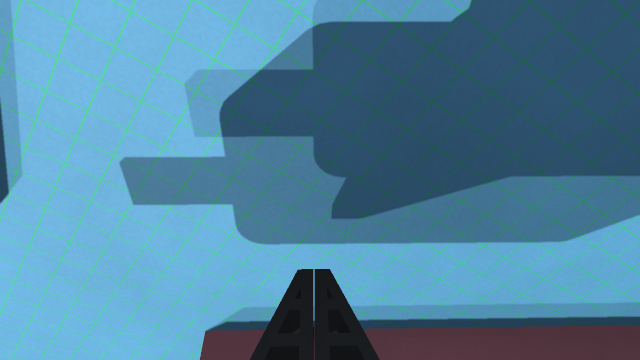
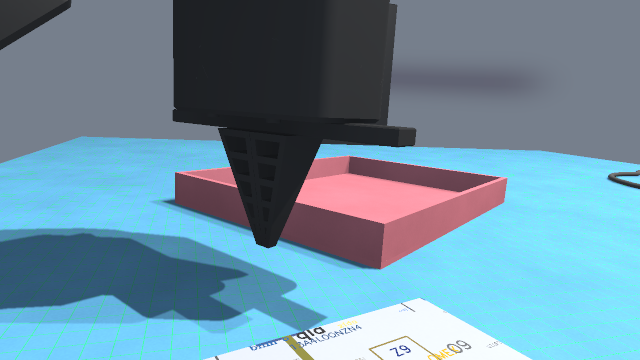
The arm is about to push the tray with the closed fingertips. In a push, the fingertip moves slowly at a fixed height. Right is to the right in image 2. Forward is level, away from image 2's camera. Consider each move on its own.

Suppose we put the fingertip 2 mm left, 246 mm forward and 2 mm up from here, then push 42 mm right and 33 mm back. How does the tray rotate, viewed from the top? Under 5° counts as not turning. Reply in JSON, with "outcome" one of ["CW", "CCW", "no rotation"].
{"outcome": "CW"}

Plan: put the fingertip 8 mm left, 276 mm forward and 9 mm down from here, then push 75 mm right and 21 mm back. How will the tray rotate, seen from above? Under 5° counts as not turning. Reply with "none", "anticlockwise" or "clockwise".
clockwise

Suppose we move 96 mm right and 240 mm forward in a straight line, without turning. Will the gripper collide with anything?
Yes

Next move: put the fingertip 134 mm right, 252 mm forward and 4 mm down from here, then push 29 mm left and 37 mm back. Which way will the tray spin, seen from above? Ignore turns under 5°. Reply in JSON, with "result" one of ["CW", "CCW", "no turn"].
{"result": "no turn"}

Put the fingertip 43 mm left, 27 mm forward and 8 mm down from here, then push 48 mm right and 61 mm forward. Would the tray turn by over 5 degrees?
No.

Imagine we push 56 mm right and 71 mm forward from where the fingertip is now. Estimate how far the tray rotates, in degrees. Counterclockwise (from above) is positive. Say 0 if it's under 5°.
9

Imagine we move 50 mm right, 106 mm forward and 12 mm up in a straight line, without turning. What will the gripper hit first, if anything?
The tray

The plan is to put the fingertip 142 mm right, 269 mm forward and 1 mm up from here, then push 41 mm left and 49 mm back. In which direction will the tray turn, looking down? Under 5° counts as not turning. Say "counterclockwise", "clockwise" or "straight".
straight

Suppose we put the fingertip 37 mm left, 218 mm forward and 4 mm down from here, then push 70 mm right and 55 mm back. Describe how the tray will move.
It slides along with almost no turn.

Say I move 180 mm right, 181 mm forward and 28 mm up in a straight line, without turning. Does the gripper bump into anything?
Yes

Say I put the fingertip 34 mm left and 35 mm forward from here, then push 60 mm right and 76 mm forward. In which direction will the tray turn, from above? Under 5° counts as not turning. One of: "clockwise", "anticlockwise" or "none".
none

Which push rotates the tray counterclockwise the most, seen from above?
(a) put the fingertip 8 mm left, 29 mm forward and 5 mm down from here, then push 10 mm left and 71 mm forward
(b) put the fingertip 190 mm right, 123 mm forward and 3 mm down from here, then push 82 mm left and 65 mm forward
(b)

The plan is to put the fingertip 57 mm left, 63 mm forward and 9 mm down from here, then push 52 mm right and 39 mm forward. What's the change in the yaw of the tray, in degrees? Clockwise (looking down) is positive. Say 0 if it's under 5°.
0
